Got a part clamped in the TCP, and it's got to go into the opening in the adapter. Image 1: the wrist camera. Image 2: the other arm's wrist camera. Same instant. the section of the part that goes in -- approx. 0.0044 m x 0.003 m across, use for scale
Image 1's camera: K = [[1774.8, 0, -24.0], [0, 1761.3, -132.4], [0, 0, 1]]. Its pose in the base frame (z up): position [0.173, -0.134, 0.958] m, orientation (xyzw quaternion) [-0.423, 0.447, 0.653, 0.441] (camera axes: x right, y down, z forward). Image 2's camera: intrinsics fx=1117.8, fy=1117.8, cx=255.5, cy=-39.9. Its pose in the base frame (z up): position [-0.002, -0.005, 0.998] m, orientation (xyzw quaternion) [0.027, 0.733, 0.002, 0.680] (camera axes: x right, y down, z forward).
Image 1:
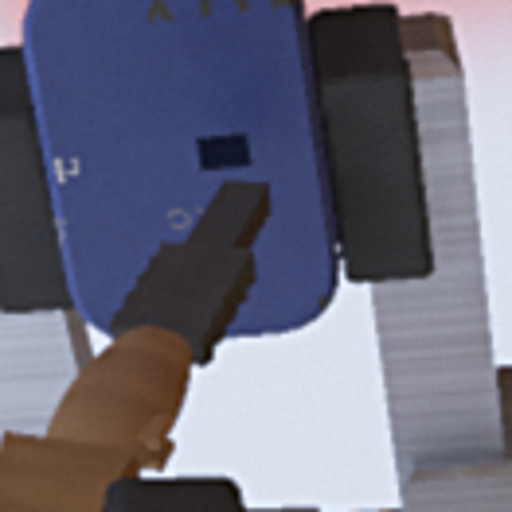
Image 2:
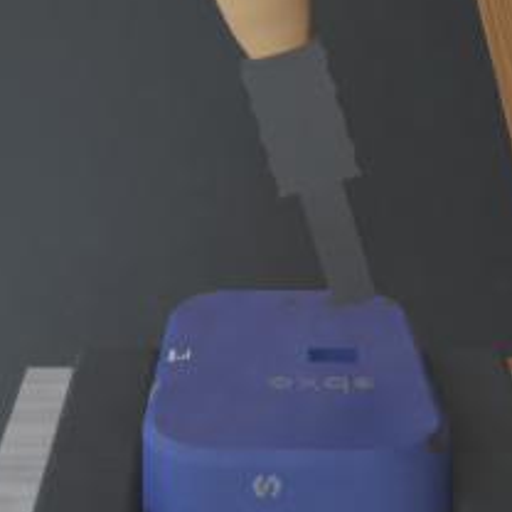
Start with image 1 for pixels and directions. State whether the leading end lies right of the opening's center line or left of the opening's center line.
right
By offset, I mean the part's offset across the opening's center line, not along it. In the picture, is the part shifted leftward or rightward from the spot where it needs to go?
It's shifted rightward.
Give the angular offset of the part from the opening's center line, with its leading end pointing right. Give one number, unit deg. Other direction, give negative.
+16
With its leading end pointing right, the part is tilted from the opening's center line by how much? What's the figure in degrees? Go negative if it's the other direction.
+16
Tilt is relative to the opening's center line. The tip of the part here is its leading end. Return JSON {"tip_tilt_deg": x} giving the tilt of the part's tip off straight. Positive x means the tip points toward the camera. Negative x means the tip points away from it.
{"tip_tilt_deg": 4}
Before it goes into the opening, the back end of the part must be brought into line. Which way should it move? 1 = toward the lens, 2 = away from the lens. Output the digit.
1
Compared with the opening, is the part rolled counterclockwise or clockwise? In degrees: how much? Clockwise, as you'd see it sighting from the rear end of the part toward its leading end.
2° clockwise
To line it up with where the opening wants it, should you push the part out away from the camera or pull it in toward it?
Pull in
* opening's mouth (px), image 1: (224, 152)
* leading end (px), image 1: (248, 194)
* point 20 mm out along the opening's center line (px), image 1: (220, 250)
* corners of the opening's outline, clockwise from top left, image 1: (195, 138), (247, 132), (252, 166), (201, 171)
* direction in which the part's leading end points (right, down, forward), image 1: [0.42, -0.32, 0.85]
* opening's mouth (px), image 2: (333, 355)
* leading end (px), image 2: (355, 297)
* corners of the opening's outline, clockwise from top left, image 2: (307, 348), (356, 348), (359, 362), (308, 362)
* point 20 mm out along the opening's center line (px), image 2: (333, 160)
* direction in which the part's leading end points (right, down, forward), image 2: [0.29, 0.95, 0.06]
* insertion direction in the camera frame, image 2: [0.00, 1.00, 0.04]
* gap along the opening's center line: 6.5 mm
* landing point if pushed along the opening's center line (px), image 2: (355, 361)
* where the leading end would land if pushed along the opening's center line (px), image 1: (248, 164)
